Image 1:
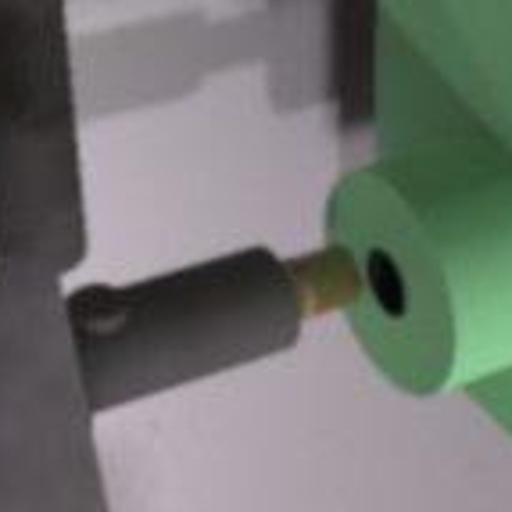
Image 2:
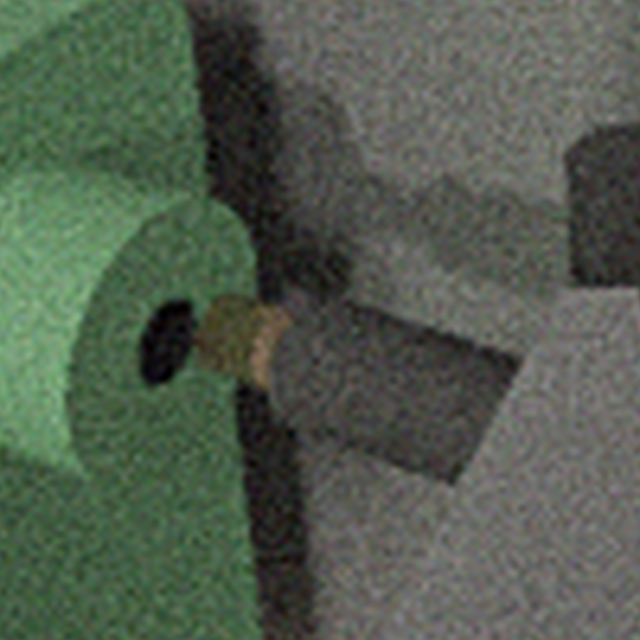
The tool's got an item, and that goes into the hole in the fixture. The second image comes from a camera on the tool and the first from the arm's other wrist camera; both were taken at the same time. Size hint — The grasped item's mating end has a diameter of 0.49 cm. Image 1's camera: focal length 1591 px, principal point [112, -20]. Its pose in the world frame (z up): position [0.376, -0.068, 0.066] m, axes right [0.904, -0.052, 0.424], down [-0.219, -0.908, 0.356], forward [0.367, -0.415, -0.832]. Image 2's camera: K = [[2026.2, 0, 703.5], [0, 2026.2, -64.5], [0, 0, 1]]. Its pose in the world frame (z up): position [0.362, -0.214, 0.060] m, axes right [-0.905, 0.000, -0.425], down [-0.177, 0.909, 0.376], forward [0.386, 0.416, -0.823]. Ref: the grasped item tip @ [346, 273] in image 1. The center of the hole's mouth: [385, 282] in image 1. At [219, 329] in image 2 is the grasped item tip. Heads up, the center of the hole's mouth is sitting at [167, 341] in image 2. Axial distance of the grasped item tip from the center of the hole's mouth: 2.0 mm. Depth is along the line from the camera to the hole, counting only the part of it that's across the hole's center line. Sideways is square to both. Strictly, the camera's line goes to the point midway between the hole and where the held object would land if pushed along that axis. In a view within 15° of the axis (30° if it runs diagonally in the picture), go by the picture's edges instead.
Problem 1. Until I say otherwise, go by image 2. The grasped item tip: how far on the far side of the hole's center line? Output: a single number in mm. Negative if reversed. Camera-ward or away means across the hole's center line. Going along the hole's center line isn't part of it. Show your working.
Image 2: tip at [219, 329], hole at [167, 341]
Image 1: tip at [346, 273], hole at [385, 282]
Let g be the gap along the axis, d the offset away from image 2's camera, and s the offset downward in image 2
s ≈ -1.6 mm
In image 2 it looks 2.7 mm out along the axis: 0.83 g + 0.56 d = 2.7
In image 1 it looks -1.7 mm across the axis (down is positive): -0.99 d - 0.11 s = -1.7
Solving: g = 2.0 mm, d = 1.9 mm
Answer: 1.9

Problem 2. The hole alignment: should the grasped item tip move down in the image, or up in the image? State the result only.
down

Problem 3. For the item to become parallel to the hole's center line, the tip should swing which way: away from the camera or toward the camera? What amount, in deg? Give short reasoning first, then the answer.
Tip at [219, 329]
10 mm back along its center line: [355, 376]
If it were straight, that would be at [356, 372]
The difference has a component of 0.9 px away from the camera
At about 8.19 px/mm, that's 0.9 / 8.19 = 0.1 mm
Its tail end leans asin(0.1 / 10) = 1° that way, so its tip points toward the camera
Answer: away, 1°

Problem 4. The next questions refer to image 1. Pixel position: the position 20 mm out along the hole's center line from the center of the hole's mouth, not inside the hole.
[153, 362]

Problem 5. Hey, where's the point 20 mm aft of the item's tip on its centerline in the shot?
[114, 347]

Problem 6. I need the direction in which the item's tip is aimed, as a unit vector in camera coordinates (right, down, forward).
[0.90, -0.20, 0.38]

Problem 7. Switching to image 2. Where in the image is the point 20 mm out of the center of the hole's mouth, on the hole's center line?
[449, 431]

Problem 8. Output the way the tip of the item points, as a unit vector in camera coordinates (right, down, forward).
[-0.90, -0.20, 0.38]

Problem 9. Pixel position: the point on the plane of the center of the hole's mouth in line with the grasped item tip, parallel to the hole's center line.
[192, 321]

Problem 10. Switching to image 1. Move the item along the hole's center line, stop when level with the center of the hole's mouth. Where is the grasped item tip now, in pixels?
[368, 265]
